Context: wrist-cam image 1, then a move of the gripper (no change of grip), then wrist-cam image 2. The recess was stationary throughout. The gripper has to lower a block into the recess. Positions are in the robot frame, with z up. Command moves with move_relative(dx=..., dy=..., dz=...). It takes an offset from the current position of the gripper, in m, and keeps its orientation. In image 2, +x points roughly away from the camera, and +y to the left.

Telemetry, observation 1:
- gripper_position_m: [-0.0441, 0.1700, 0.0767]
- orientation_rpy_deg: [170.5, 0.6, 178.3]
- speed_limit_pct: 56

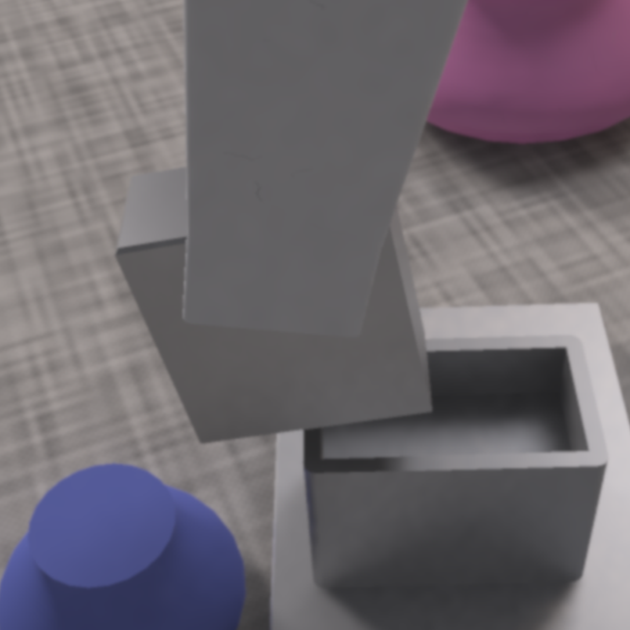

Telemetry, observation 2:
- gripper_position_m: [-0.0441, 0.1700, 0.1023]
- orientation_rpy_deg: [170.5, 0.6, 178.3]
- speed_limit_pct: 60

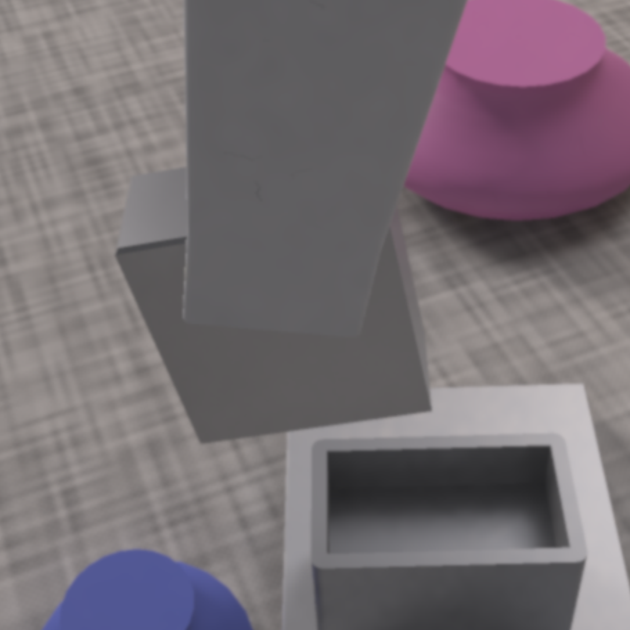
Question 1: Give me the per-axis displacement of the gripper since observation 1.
[0.0000, 0.0000, 0.0256]

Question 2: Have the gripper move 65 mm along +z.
move_relative(dx=0.0000, dy=0.0000, dz=0.0650)

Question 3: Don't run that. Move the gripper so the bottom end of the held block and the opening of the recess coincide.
move_relative(dx=0.0010, dy=-0.0207, dz=-0.0309)
